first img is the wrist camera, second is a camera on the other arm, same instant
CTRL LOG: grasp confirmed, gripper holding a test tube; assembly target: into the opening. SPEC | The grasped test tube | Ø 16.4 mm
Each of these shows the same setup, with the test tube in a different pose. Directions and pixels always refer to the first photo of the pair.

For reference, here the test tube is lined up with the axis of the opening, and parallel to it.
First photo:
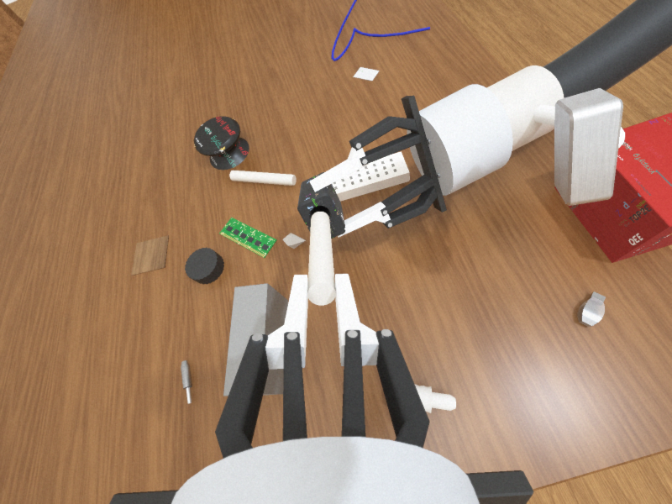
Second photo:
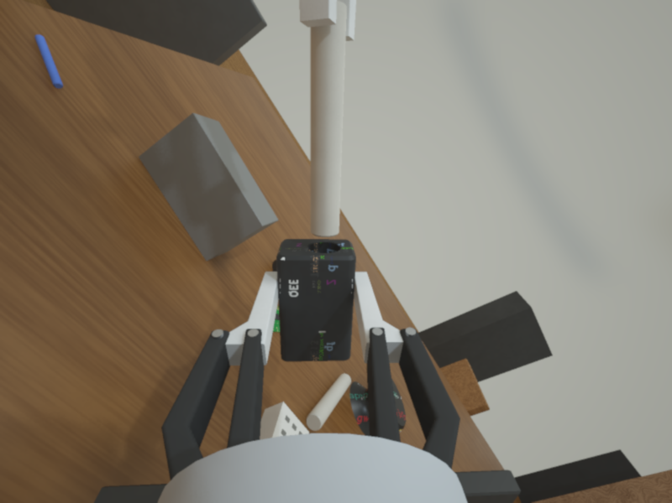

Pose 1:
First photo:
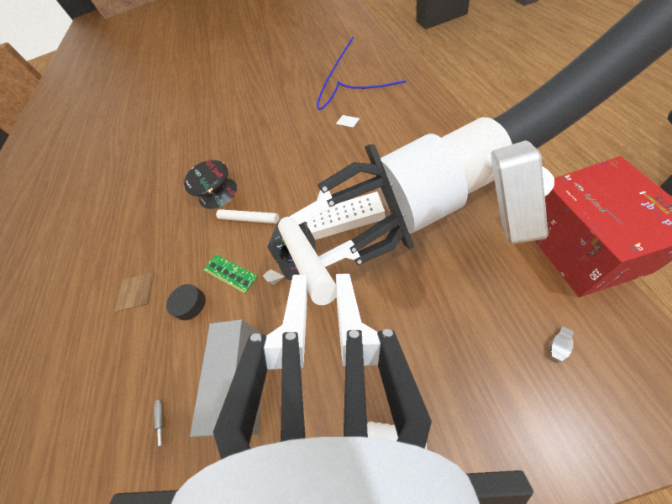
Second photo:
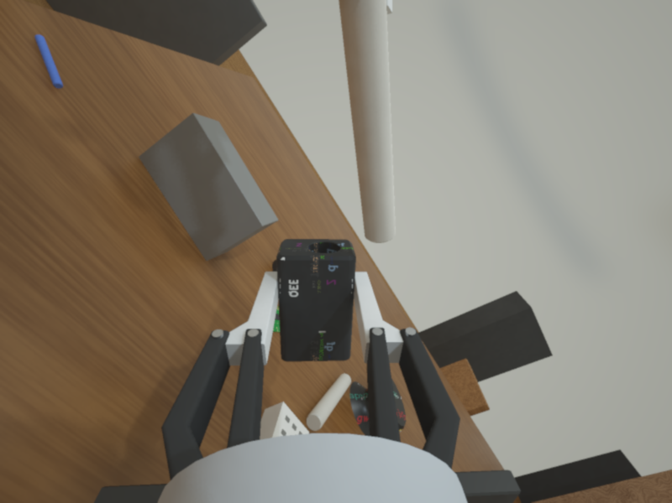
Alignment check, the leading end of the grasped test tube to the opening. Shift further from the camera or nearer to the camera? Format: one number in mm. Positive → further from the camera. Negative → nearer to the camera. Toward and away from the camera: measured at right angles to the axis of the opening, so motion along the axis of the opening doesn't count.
31.6
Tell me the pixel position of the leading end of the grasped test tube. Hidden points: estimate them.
(287, 225)
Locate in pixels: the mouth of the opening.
(289, 253)

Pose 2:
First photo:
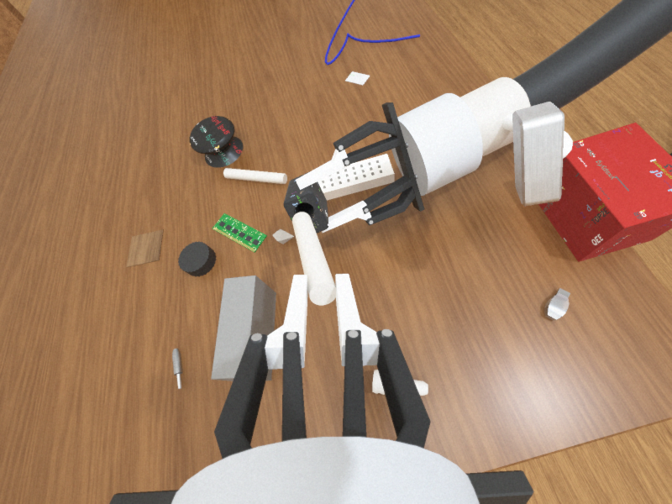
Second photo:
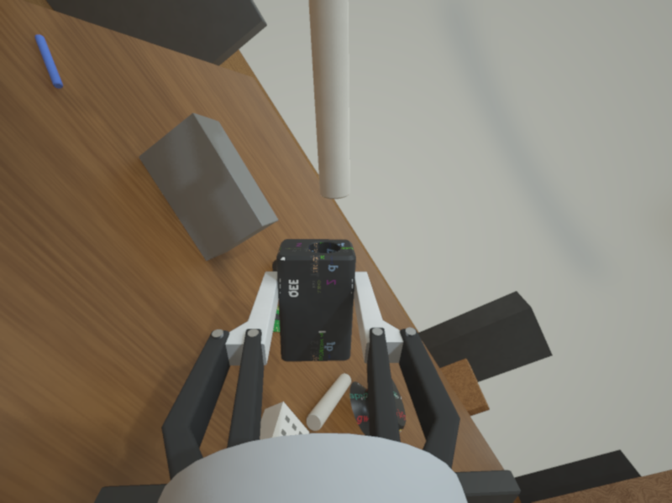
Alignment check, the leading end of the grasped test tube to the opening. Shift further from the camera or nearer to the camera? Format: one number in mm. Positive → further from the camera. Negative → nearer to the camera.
4.9
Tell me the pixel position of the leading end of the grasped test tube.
(301, 220)
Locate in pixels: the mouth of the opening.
(304, 212)
